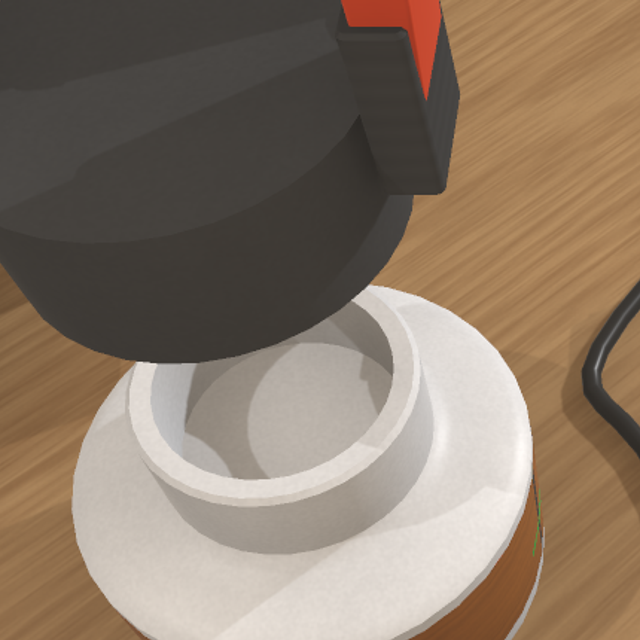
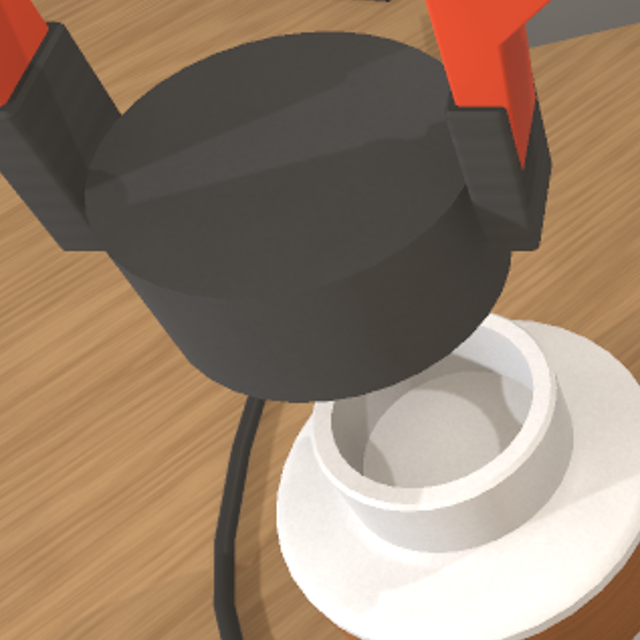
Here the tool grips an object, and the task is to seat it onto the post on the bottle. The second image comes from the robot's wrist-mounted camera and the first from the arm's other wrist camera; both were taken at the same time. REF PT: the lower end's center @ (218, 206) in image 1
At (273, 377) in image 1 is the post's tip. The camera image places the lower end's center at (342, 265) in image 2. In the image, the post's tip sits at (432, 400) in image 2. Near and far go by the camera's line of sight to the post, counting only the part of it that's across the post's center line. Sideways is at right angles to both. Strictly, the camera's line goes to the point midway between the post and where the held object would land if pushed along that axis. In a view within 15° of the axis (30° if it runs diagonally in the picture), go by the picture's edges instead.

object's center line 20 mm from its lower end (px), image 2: (291, 161)

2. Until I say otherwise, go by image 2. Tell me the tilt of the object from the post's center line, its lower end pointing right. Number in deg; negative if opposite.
-2
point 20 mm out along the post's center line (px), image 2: (394, 329)
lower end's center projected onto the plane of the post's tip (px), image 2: (421, 407)
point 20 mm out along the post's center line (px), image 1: (237, 295)
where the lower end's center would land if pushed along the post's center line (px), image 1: (286, 371)
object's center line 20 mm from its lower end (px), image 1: (159, 85)
